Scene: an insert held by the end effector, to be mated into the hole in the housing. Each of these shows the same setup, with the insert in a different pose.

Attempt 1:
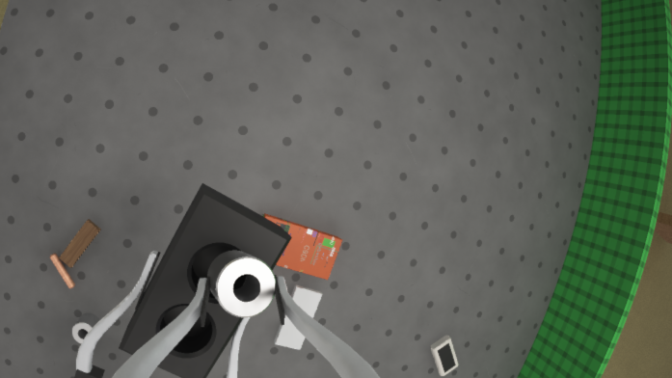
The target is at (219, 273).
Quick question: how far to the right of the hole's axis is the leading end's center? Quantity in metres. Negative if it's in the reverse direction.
0.0068

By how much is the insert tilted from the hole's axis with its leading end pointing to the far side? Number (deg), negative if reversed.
6

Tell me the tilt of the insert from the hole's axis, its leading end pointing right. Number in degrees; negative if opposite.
-9

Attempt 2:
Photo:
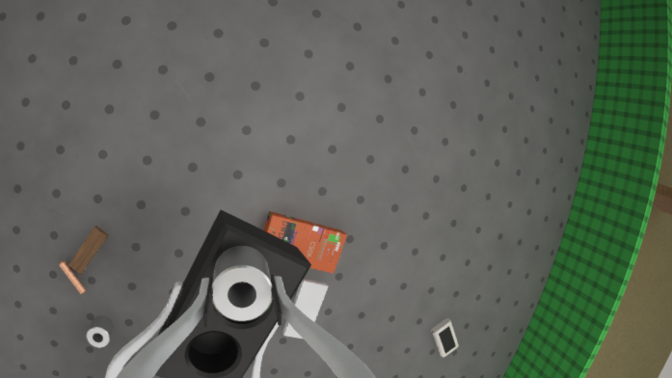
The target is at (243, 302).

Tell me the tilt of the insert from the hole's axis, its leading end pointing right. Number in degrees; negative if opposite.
6
